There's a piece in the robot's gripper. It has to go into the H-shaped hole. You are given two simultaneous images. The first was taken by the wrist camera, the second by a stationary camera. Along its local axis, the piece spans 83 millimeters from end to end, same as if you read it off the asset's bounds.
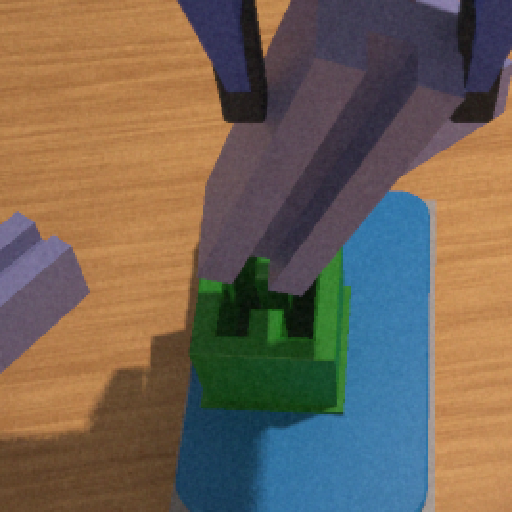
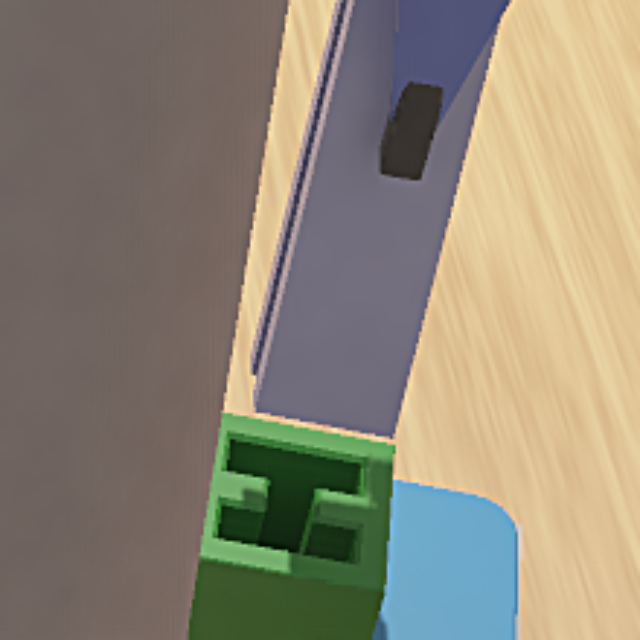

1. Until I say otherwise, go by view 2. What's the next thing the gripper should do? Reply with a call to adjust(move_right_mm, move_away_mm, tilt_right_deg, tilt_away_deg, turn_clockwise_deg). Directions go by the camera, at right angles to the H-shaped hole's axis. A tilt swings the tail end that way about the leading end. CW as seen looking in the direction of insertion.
adjust(-0.3, 1.0, 1, -22, 3)
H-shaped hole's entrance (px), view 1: (268, 292)
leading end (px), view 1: (253, 239)
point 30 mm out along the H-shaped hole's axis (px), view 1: (256, 234)
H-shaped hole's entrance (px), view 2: (291, 496)
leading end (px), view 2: (320, 397)
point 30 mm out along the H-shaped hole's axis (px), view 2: (321, 385)
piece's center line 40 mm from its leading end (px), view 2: (369, 196)
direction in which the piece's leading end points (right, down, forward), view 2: [-0.23, 0.95, 0.23]
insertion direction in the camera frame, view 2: [-0.19, 0.79, 0.58]
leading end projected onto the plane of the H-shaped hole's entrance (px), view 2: (292, 501)
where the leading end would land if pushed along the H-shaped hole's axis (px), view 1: (264, 292)
